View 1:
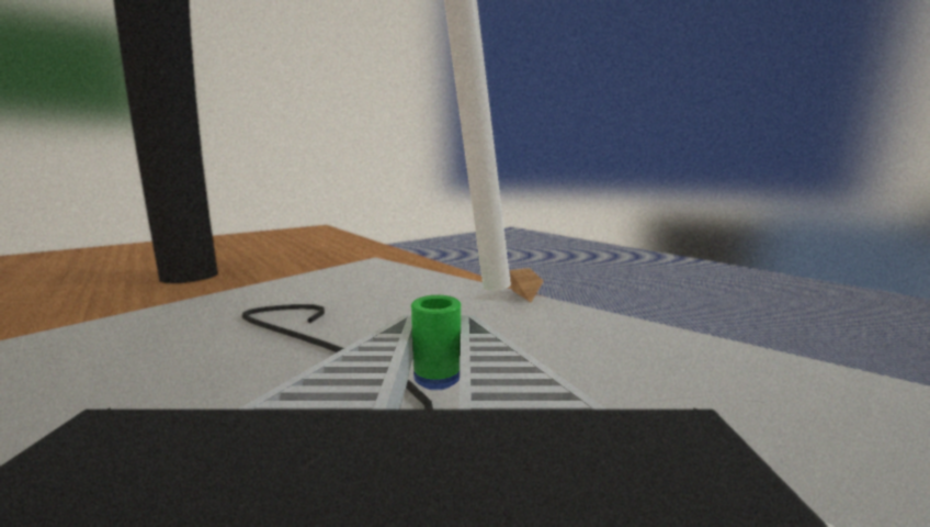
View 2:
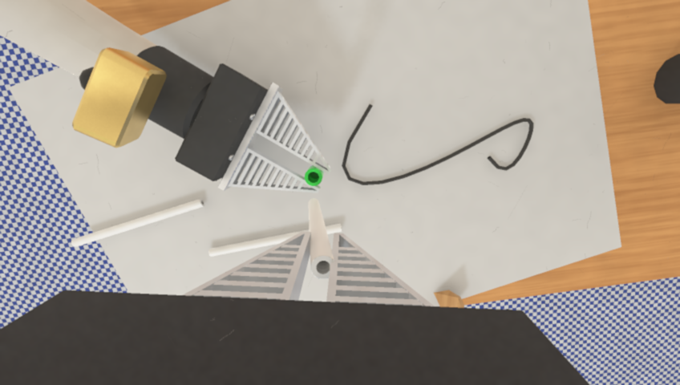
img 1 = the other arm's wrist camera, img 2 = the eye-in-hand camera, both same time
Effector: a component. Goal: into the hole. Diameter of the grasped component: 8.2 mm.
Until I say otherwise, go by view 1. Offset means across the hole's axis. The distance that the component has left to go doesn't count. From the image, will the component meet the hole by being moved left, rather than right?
Yes

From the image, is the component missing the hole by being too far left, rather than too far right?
No

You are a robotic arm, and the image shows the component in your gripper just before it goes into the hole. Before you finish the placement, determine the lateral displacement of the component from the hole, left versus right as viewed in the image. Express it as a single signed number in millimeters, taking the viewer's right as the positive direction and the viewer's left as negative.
+17.5 mm

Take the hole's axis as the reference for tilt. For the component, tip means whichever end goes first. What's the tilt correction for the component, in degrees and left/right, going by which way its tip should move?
8° left

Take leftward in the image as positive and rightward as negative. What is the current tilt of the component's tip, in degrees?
-8°

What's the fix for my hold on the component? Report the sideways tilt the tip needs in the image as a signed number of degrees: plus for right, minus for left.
-8°

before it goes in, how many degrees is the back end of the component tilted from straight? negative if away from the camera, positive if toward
-2°

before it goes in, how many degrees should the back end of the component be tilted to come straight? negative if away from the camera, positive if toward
+2°

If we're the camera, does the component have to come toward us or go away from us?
toward us

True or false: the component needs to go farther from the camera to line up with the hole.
False

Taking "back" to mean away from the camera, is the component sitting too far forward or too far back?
too far back
